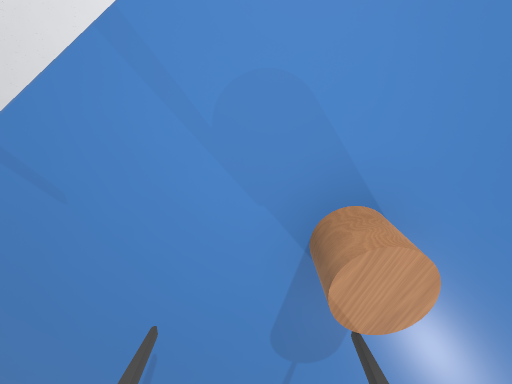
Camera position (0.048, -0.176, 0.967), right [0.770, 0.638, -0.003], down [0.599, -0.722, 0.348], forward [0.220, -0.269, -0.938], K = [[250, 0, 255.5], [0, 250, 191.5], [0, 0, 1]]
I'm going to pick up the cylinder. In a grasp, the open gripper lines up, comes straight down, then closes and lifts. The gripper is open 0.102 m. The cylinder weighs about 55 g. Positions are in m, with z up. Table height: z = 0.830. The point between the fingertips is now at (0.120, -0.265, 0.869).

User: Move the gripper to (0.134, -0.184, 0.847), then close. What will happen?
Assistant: A finger catches its edge, and pushes it aside.

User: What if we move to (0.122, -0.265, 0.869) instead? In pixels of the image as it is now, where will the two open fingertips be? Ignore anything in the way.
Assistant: (159, 331) and (353, 333)

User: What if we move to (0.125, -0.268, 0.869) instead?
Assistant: (161, 337) and (352, 339)

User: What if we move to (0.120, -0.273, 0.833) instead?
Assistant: (171, 290) and (324, 291)

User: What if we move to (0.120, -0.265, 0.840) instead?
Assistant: (174, 290) and (335, 292)

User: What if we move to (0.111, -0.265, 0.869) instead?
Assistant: (142, 322) and (340, 324)
